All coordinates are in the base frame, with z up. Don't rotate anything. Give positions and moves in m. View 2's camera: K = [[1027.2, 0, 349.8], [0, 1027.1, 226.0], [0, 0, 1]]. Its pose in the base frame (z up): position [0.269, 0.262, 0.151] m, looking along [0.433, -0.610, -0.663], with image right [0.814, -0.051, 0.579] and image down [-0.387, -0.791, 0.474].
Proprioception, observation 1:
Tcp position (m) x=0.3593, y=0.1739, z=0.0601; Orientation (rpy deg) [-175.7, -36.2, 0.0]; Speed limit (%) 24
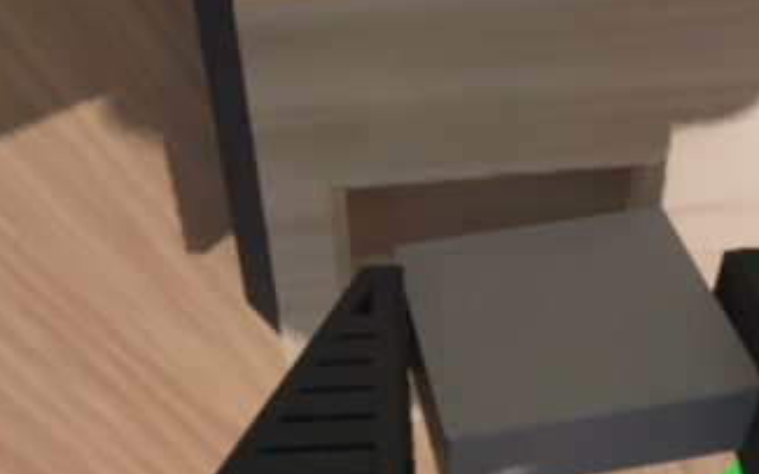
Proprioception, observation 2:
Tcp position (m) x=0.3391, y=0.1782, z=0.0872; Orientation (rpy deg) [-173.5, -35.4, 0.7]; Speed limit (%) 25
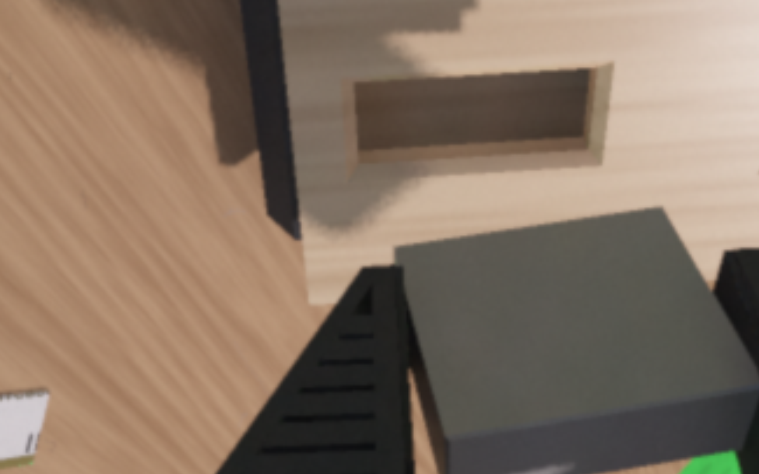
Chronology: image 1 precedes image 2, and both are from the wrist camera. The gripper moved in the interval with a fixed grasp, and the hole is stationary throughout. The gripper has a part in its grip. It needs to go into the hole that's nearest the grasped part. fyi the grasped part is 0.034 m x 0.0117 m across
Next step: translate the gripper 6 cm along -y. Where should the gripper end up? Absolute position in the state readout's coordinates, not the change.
x=0.3391, y=0.1182, z=0.0872
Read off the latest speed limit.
25%
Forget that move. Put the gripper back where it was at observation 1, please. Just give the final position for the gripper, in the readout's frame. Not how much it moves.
x=0.3593, y=0.1739, z=0.0601
